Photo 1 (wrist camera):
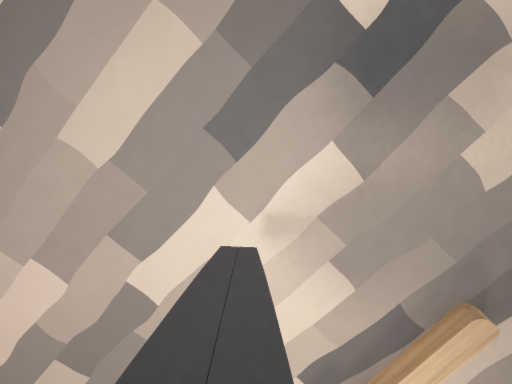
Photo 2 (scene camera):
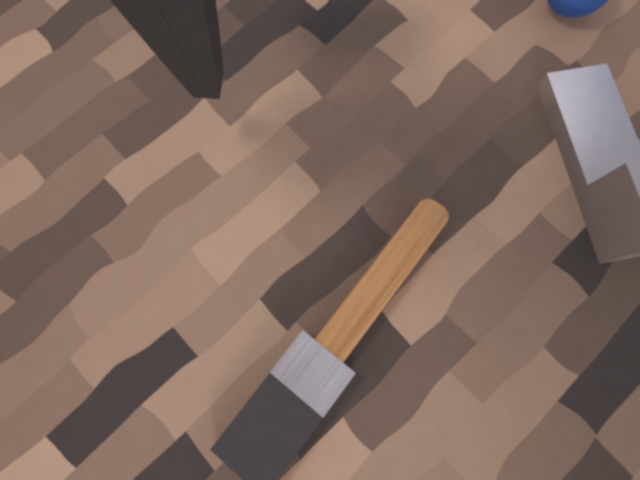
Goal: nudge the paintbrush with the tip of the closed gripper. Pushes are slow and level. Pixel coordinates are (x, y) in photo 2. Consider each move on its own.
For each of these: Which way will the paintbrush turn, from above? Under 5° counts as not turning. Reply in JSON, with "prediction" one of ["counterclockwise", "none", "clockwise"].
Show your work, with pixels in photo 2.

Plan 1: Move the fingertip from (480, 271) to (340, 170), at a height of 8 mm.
Center of mass: (331, 346)
Looking along the push, its line passes 81 mm right of the center of mass.
Pushing on the right turns it counterclockwise.
Answer: {"prediction": "counterclockwise"}

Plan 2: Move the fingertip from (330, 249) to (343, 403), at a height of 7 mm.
Center of mass: (331, 346)
Looking along the push, its line passes 4 mm left of the center of mass.
The fingertip meets that side 47° from head-on, so it slides along it, and the force ends up left of the center of mass.
That turns it clockwise.
Answer: {"prediction": "clockwise"}

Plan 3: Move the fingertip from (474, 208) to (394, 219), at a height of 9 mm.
Center of mass: (331, 346)
Looking along the push, its line passes 63 mm right of the center of mass.
Pushing on the right turns it counterclockwise.
Answer: {"prediction": "counterclockwise"}
